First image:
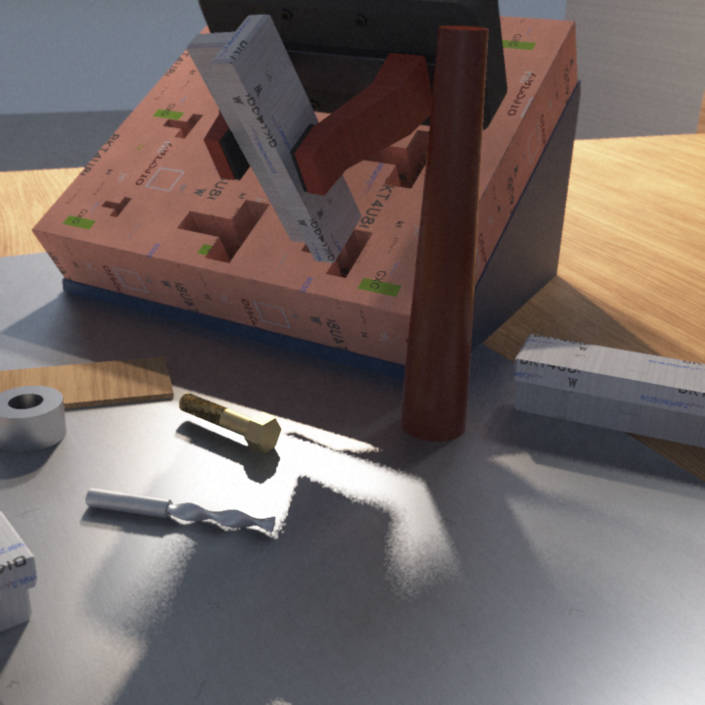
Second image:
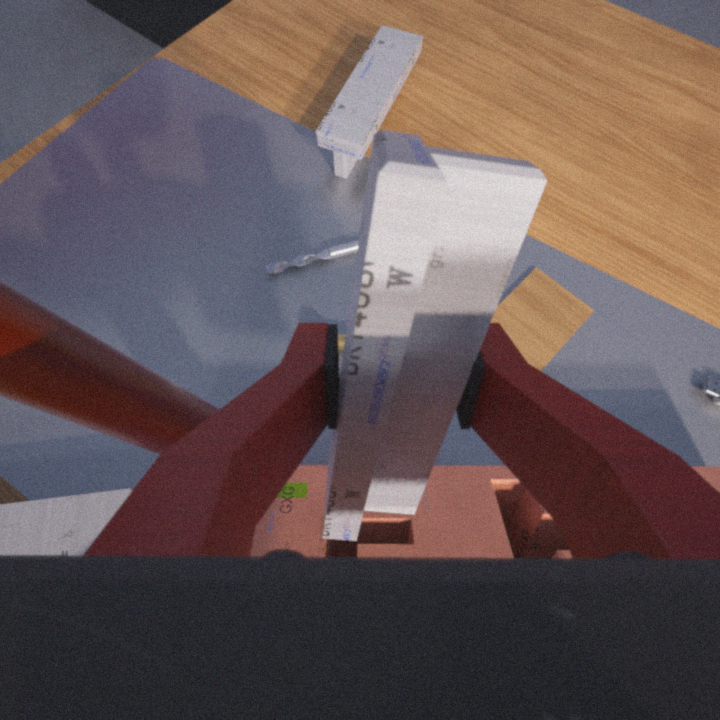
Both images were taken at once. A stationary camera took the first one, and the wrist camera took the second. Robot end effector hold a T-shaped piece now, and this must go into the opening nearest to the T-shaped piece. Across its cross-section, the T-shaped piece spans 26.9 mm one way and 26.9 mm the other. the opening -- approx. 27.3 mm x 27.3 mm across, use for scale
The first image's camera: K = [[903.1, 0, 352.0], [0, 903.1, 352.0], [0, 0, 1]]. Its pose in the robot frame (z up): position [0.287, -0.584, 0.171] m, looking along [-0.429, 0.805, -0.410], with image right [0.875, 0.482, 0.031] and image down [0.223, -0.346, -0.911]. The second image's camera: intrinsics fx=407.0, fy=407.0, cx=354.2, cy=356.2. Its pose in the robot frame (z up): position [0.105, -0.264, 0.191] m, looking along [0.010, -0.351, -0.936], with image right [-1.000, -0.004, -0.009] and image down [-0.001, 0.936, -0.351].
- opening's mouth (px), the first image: (332, 249)
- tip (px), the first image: (322, 238)
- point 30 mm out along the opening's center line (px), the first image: (314, 198)
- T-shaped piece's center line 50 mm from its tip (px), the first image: (275, 146)
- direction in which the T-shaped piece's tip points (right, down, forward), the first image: [0.34, 0.62, 0.71]
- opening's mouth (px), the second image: (369, 530)
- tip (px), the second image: (369, 501)
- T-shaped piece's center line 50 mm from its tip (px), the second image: (401, 379)
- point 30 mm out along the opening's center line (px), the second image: (371, 473)
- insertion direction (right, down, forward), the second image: [0.01, 0.78, 0.62]
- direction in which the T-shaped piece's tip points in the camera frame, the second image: [-0.13, 0.78, 0.61]
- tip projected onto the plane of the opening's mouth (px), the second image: (368, 519)
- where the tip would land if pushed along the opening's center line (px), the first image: (328, 256)
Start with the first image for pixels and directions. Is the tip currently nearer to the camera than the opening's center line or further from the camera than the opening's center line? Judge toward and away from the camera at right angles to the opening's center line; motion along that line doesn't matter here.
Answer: nearer
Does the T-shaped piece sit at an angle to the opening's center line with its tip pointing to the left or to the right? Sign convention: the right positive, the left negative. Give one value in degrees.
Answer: 6
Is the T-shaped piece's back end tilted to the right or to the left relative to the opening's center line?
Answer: left
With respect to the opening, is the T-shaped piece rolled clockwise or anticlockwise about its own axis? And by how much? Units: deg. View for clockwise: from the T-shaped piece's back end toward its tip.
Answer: 0°
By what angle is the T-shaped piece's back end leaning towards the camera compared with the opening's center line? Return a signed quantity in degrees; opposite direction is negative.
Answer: -5
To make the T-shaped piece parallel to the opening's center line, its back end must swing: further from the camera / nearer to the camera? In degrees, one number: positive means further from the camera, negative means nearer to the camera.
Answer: -5
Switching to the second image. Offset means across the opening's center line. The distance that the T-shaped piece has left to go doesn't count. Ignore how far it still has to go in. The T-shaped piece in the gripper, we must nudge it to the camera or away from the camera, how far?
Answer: To the camera, 3.9 mm.
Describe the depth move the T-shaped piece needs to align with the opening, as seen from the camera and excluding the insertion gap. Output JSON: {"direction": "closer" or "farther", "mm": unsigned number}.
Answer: {"direction": "closer", "mm": 3.9}
